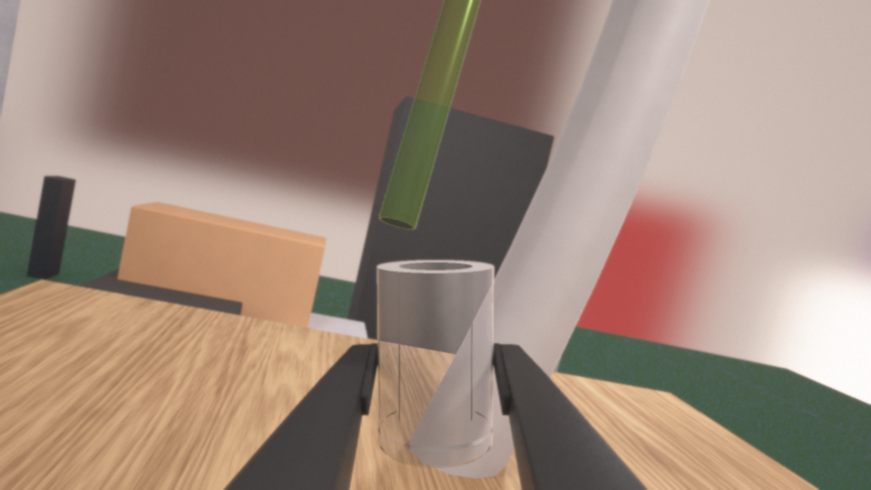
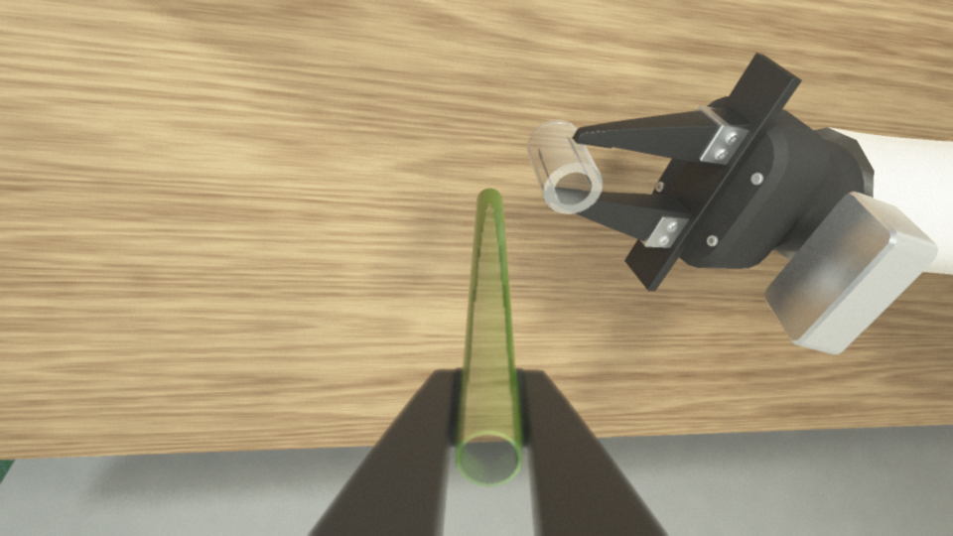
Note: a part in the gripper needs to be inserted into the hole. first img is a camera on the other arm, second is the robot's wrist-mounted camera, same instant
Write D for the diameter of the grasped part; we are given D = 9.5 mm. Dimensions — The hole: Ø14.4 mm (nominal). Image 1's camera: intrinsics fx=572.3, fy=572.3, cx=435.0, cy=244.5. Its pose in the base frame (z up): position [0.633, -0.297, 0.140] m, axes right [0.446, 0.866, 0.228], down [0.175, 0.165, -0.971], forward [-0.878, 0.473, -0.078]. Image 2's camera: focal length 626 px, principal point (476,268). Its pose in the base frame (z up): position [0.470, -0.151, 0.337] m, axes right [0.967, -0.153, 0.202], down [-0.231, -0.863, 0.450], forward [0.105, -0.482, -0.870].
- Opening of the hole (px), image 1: (435,266)
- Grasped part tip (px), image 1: (397,223)
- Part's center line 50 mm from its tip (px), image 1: (449,42)
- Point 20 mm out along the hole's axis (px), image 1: (435,161)
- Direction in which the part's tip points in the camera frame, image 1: [-0.26, 0.95, -0.17]
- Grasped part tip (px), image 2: (489,201)
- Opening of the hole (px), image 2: (573,188)
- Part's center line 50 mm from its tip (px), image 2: (489,245)
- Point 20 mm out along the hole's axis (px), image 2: (586,219)
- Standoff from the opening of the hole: 7.2 mm
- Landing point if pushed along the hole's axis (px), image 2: (487,190)
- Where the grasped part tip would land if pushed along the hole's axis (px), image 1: (397,252)
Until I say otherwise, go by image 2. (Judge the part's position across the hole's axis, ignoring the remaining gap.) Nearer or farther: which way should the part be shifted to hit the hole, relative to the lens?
Farther
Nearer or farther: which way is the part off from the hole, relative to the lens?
Nearer
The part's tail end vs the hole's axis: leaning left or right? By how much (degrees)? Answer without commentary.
Left, 1°
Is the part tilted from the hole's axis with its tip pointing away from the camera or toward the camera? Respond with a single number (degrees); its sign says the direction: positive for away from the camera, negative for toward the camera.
21
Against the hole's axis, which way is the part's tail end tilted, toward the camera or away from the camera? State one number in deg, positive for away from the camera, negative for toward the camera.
-21
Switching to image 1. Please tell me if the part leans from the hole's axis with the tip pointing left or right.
Left
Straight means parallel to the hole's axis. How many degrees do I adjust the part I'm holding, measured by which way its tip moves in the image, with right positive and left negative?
16°
